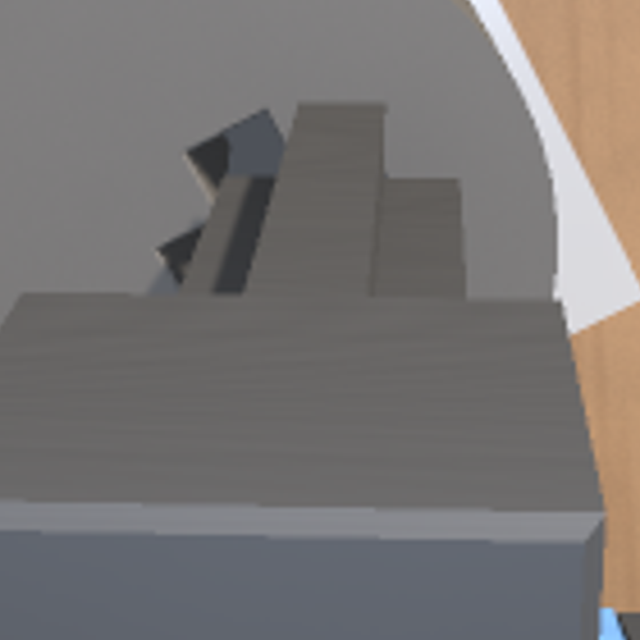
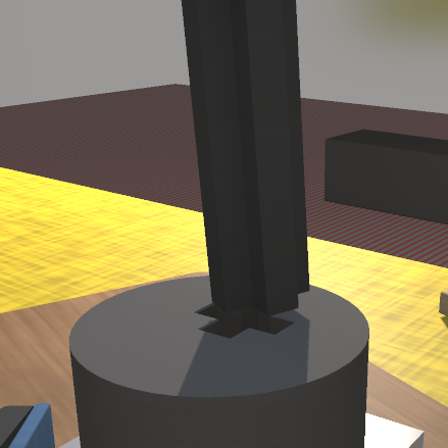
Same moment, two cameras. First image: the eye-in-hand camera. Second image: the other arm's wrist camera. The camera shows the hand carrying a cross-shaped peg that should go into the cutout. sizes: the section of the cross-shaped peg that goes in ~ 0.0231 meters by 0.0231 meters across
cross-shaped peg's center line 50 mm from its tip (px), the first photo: x=314, y=396
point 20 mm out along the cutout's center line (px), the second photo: x=243, y=238
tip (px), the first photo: x=341, y=218
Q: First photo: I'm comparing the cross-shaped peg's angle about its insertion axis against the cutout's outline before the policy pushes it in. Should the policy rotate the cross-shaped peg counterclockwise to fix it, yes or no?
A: Yes.
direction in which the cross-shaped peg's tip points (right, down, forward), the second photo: [0.05, 0.91, 0.41]
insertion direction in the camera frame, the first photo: [-0.02, -0.33, 0.94]
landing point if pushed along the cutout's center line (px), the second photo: x=261, y=308
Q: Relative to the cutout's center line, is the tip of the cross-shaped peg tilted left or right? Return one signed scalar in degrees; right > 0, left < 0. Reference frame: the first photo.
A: +4
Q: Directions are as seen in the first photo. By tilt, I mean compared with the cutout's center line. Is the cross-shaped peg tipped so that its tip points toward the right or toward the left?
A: Its tip points toward the right.
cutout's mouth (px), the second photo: x=244, y=316
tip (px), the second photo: x=261, y=296
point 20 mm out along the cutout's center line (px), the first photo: x=281, y=294
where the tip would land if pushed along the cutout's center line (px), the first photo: x=340, y=209
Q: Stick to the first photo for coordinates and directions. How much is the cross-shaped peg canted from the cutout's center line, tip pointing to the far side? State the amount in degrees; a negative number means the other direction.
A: 0
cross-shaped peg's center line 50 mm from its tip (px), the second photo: x=246, y=92
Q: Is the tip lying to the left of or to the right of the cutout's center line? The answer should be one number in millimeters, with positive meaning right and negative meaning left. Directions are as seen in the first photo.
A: +6.0
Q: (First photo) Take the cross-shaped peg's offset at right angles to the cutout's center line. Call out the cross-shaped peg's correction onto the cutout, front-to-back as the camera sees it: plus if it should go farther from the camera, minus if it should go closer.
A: +2.4 mm
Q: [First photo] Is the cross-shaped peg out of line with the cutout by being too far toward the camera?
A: Yes
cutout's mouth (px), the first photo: x=282, y=234
